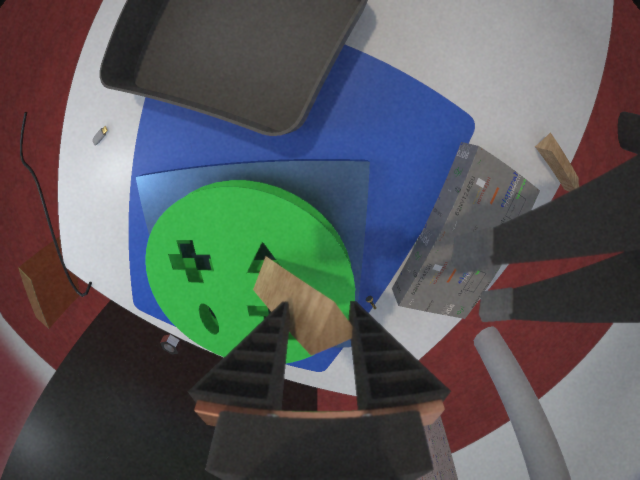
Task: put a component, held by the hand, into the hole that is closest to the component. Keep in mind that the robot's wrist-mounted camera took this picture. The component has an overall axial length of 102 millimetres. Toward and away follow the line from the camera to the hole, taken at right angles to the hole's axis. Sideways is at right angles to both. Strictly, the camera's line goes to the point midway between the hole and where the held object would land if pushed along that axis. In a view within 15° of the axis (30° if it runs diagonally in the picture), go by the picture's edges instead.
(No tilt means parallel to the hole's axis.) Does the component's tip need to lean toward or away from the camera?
It needs to lean toward the camera.

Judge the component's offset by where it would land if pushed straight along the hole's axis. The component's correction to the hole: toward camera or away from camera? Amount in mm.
Toward camera, 2.2 mm.

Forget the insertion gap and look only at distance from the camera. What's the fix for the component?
Move it toward the camera.

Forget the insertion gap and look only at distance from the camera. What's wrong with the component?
Too far from the camera.

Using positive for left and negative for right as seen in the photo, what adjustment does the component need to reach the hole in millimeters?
+6.2 mm

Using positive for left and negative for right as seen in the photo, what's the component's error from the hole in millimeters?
-6.2 mm

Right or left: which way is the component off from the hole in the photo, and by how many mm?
Right, 6.2 mm

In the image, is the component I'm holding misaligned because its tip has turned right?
No
